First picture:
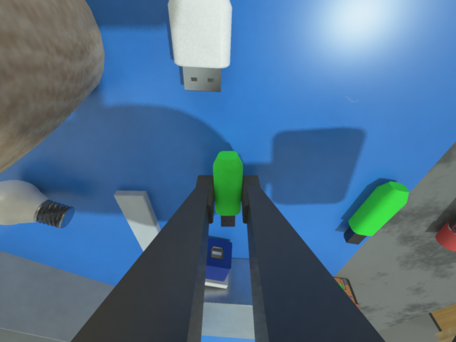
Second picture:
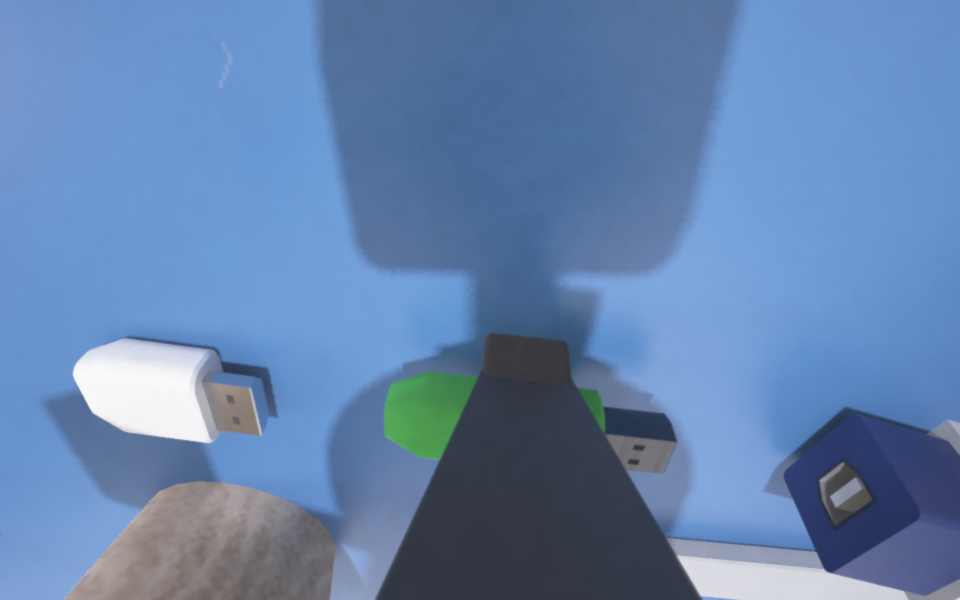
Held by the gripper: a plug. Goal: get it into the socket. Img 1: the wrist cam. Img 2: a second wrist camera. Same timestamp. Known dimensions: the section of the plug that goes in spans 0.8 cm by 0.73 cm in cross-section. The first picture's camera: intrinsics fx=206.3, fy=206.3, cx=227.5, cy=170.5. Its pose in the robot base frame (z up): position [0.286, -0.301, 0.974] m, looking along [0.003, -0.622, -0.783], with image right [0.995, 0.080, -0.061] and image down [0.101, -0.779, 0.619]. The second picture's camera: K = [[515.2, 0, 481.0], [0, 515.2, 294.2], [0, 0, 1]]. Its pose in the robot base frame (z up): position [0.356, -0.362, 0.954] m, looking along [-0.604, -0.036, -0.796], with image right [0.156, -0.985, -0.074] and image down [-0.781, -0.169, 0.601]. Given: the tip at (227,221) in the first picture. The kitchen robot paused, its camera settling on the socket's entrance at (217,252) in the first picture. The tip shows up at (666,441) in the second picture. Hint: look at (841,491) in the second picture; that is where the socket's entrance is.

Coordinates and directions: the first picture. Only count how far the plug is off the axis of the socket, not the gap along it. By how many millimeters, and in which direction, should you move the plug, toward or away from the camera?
0.8 mm toward the camera
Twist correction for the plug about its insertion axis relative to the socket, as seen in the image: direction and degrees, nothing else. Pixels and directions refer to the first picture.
clockwise 3°
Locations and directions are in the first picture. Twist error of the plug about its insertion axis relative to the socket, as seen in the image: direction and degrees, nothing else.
counterclockwise 3°
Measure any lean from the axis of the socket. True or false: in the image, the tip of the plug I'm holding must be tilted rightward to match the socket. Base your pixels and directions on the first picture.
False
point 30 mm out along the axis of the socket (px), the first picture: (226,226)
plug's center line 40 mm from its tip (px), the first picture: (227,167)
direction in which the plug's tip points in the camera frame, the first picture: [0.00, 0.79, 0.62]
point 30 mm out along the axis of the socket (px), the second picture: (686,450)
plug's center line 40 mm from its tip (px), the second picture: (430,414)
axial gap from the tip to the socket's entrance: 33.6 mm
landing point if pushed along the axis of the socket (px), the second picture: (839,487)
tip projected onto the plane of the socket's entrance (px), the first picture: (217,251)
